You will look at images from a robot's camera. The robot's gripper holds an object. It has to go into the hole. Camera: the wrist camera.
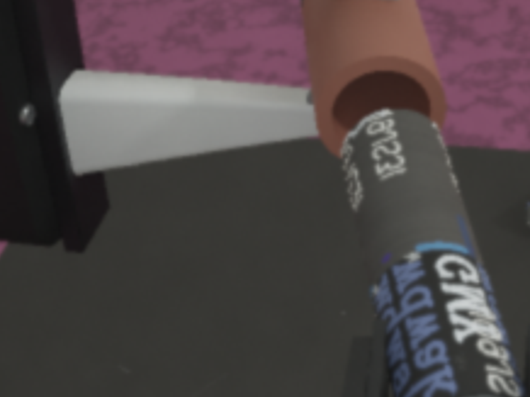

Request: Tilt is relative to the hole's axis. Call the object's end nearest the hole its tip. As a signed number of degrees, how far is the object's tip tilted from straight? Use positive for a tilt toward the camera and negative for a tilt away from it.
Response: +3.2°

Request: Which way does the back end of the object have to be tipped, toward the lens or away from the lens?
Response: Toward the lens

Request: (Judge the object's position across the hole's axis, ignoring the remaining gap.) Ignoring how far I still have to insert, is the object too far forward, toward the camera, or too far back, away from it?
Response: It's too far forward.
